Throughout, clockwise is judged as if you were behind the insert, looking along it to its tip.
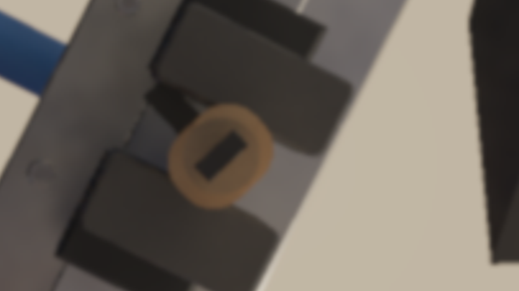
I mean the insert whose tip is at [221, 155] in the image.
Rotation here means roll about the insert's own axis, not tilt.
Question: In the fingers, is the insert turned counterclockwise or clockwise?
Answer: Counterclockwise
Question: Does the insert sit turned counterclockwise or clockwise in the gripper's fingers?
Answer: Counterclockwise
